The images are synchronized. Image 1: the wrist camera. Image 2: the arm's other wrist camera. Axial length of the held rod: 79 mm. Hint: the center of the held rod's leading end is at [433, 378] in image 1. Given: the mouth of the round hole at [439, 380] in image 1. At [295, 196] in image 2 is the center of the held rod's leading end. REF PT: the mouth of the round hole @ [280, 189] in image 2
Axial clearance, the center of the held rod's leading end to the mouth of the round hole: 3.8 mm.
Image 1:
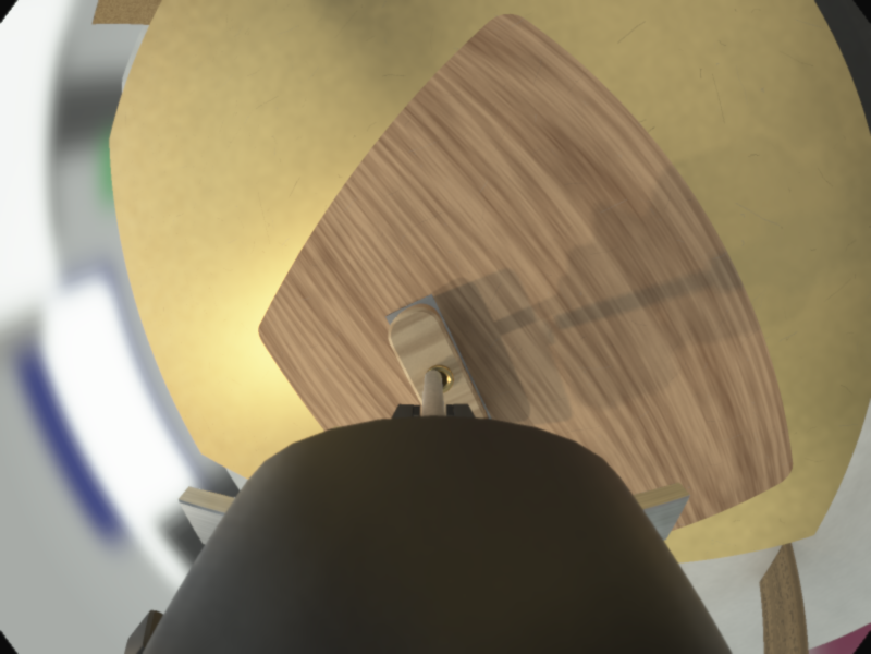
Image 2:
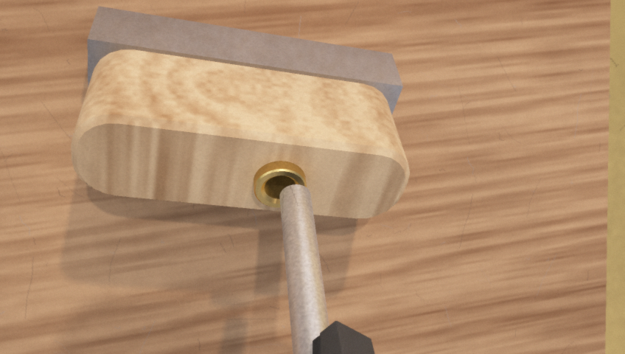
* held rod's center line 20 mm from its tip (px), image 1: [433, 391]
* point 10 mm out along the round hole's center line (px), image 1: [439, 386]
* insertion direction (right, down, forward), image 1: [-0.01, -0.14, 0.99]
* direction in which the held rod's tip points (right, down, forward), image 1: [-0.01, -0.14, 0.99]
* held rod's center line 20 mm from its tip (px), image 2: [301, 252]
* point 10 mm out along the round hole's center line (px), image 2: [282, 215]
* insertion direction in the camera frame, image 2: [-0.10, -0.67, 0.74]
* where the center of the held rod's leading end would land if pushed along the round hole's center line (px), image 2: [294, 186]
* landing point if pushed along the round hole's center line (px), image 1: [433, 376]
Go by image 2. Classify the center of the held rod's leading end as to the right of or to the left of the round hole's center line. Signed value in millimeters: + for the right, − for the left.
4
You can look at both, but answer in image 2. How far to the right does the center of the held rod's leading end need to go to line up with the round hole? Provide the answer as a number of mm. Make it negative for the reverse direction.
-4
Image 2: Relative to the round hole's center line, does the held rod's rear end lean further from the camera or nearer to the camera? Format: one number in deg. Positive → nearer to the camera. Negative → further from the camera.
0
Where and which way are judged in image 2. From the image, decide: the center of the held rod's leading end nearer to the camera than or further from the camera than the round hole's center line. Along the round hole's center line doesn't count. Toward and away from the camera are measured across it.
nearer
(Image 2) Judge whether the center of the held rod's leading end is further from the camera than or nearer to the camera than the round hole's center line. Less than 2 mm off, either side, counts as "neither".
neither
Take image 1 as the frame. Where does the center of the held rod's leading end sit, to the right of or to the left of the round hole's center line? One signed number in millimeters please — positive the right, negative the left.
-3
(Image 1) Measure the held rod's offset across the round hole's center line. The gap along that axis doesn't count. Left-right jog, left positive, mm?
-3 mm
